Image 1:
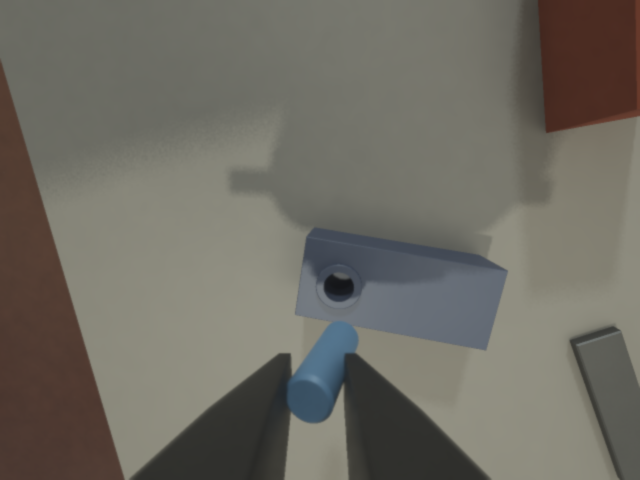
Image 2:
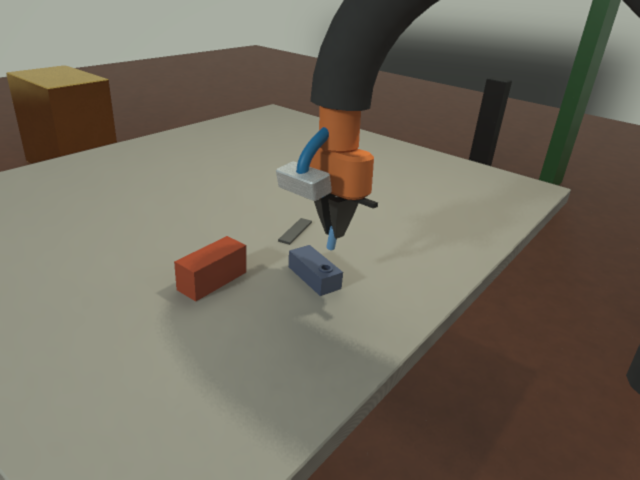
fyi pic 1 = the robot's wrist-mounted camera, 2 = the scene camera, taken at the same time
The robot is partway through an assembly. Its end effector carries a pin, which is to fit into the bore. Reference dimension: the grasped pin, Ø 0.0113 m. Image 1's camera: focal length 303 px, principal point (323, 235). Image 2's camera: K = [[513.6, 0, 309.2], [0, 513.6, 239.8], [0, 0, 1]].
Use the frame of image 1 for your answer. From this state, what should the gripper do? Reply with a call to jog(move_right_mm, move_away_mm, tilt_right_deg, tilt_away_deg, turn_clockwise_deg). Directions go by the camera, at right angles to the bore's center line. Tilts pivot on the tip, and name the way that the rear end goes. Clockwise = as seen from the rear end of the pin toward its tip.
jog(-2.7, -7.3, 11, 3, 0)

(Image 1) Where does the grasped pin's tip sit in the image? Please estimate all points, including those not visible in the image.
(341, 337)

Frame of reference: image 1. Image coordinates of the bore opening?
(338, 287)

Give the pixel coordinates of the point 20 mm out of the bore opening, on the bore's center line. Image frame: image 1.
(336, 307)

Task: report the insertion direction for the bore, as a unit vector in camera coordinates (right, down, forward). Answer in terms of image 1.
[0.09, -0.17, 0.98]

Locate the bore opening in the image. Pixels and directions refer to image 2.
(325, 267)

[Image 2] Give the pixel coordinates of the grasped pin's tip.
(330, 247)

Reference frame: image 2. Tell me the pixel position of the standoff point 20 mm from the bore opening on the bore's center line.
(327, 254)

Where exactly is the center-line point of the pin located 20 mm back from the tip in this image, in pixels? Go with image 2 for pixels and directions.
(333, 236)

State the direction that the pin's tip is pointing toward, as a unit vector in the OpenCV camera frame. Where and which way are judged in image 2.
[-0.13, 0.75, 0.64]

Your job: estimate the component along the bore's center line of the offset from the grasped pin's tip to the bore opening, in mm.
25.8 mm

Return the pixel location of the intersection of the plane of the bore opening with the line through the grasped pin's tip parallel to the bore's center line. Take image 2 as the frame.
(329, 264)

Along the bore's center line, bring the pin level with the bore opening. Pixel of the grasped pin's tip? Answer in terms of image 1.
(343, 305)
